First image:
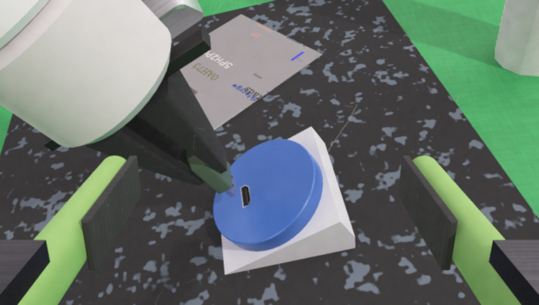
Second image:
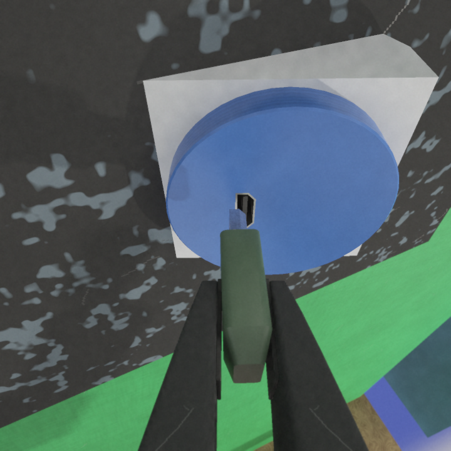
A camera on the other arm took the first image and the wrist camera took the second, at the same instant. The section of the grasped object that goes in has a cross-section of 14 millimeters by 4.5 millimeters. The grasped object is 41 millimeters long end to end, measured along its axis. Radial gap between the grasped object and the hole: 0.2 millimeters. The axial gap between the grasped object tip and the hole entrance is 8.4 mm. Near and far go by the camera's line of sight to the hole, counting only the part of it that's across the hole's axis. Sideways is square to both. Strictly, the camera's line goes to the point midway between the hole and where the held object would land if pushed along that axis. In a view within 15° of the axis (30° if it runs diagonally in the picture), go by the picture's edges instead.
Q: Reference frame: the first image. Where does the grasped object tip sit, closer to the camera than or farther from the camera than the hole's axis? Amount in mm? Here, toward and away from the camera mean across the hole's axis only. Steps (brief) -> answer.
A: The first image: leading end at (233, 186), hole at (245, 195)
The second image: leading end at (236, 225), hole at (245, 211)
Let g be the gap along the axis, d the offset away from the first image's camera, and s the offset downward in the first image
s ≈ 0.9 mm
In the first image it looks 8.9 mm out along the axis: 0.73 g + 0.68 d = 8.9
In the second image it looks 3.8 mm out along the axis: 0.72 g - 0.63 d + 0.3 s = 3.8
Solving: g = 8.4 mm, d = 4.0 mm
Final answer: farther, 4.0 mm
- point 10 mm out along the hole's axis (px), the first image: (236, 187)
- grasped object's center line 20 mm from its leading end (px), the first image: (213, 168)
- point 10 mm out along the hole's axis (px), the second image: (246, 236)
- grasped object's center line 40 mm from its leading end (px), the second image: (247, 371)
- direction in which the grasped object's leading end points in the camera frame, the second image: [-0.04, -0.75, 0.66]
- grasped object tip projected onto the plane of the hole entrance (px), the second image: (235, 204)
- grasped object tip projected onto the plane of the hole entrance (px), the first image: (241, 193)
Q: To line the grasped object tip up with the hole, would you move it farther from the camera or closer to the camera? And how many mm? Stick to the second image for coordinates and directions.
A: farther, 3.2 mm
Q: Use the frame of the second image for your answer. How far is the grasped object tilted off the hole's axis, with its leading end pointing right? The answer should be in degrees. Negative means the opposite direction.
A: -1
